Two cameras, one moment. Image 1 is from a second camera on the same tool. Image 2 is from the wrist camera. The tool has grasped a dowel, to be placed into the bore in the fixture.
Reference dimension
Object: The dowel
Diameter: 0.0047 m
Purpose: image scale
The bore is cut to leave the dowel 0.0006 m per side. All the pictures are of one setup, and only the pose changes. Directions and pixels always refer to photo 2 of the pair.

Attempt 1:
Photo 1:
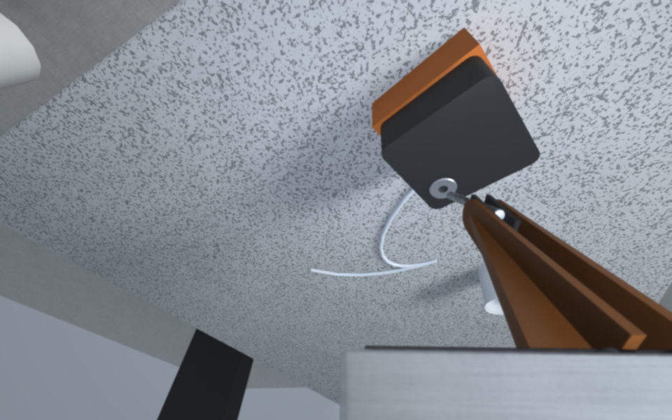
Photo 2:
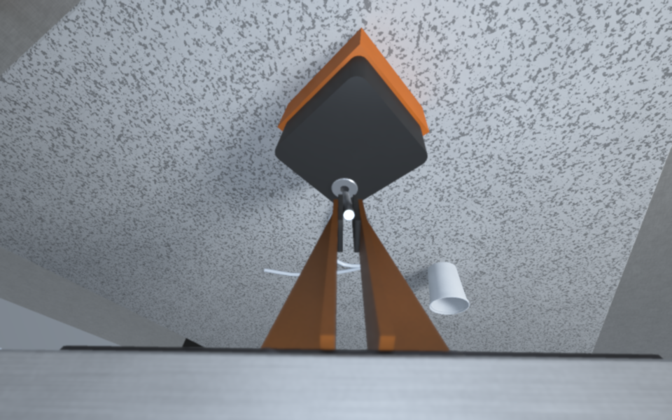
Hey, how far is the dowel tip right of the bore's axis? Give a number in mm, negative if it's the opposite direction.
0.9
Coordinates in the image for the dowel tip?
[345, 195]
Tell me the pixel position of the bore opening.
[344, 189]
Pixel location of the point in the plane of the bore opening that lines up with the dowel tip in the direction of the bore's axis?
[346, 184]
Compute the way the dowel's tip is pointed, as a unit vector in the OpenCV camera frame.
[0.01, -0.21, 0.98]

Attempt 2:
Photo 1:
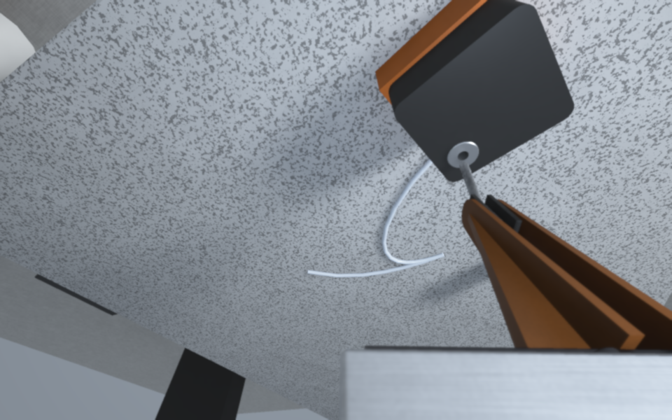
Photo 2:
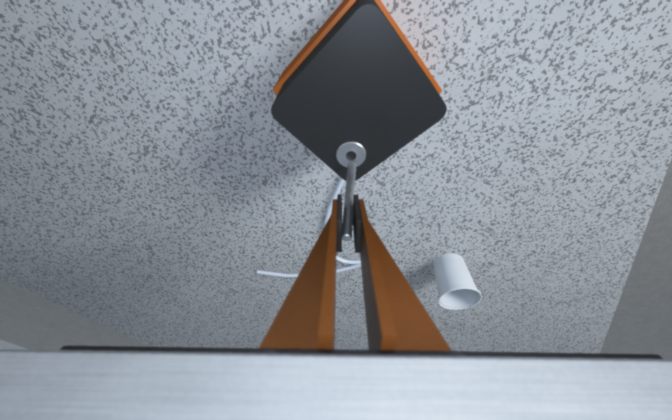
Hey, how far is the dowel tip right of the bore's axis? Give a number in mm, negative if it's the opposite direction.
0.5
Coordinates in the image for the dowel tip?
[351, 164]
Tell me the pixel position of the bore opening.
[351, 155]
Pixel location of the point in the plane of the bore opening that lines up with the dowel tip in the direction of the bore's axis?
[351, 162]
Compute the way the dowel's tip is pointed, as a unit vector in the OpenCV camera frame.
[0.09, -0.72, 0.69]

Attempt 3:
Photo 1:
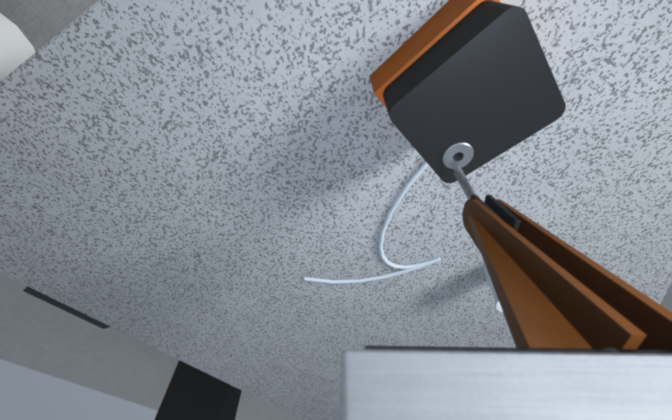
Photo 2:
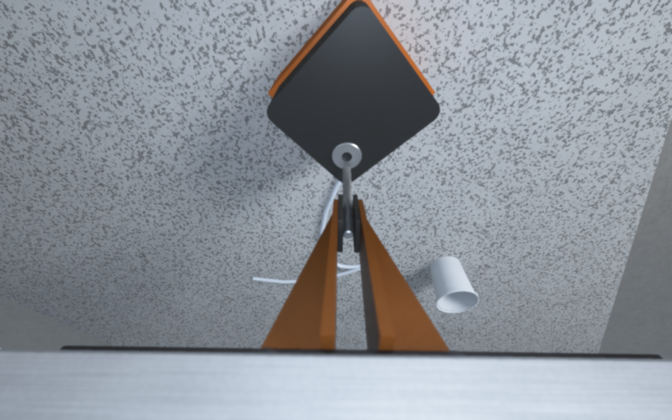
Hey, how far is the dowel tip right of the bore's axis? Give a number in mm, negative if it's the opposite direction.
-0.3
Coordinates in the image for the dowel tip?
[346, 169]
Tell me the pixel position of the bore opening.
[346, 156]
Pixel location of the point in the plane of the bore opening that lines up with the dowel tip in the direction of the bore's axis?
[346, 166]
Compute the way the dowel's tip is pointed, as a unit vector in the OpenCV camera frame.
[0.02, -0.66, 0.76]

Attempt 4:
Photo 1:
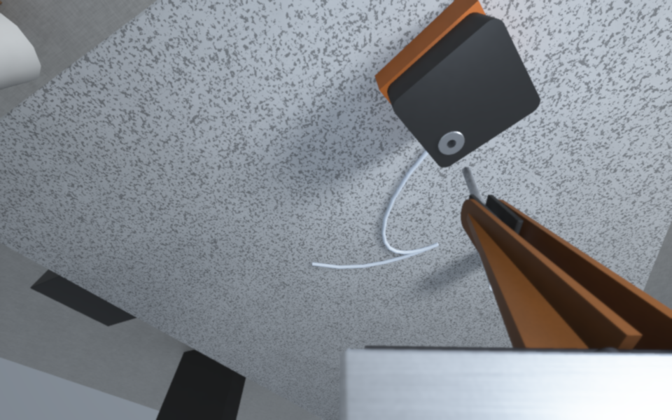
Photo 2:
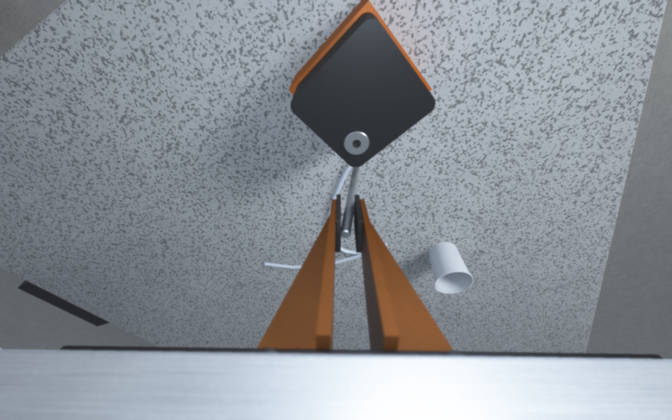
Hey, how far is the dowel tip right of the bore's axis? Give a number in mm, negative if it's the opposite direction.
-1.3
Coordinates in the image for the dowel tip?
[356, 170]
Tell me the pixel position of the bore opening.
[356, 143]
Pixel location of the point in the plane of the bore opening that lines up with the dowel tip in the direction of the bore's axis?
[354, 143]
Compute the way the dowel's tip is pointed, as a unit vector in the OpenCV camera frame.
[0.15, -0.64, 0.76]

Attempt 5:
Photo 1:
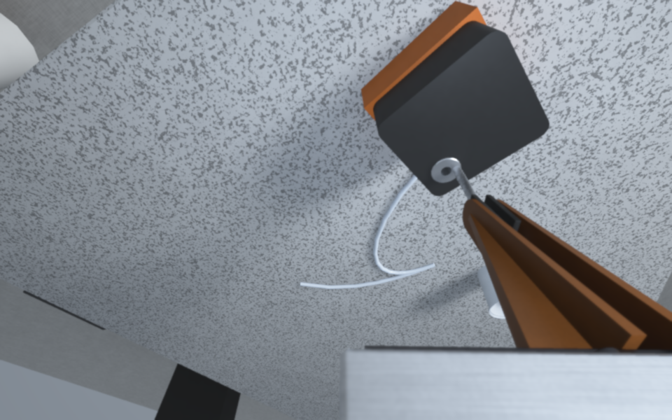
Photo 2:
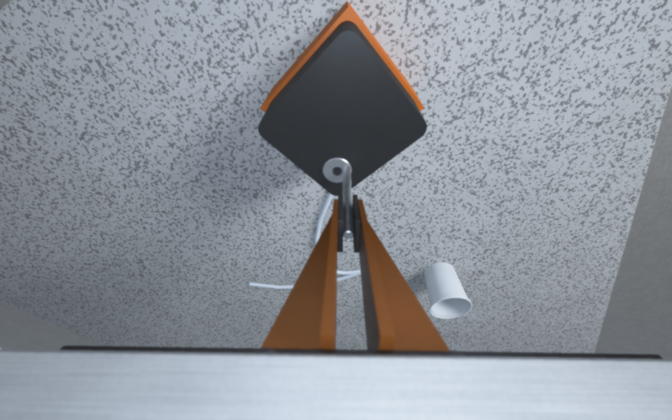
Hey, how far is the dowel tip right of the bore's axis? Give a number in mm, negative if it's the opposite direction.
5.4
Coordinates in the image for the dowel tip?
[346, 169]
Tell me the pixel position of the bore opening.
[337, 171]
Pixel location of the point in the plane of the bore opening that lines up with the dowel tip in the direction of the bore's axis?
[346, 169]
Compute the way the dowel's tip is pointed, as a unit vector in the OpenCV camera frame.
[0.02, -0.66, 0.76]

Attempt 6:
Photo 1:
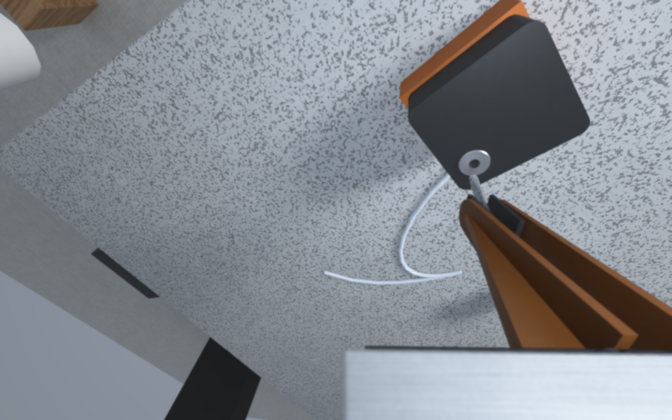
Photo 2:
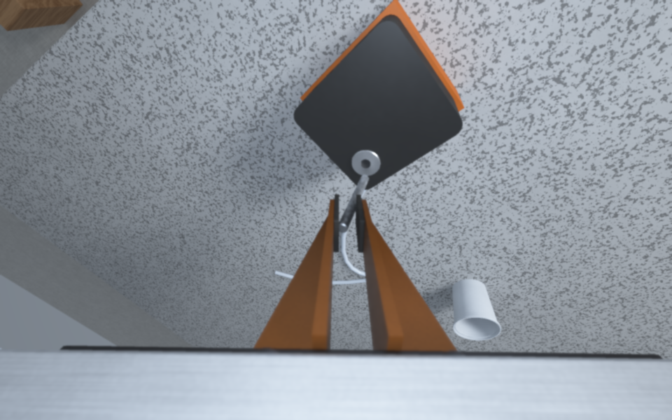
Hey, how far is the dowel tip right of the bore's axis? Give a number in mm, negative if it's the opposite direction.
1.4
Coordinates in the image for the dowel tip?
[364, 178]
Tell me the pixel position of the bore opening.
[365, 163]
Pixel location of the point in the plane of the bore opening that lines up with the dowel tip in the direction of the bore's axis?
[365, 174]
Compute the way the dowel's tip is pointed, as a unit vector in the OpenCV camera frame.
[0.27, -0.50, 0.82]
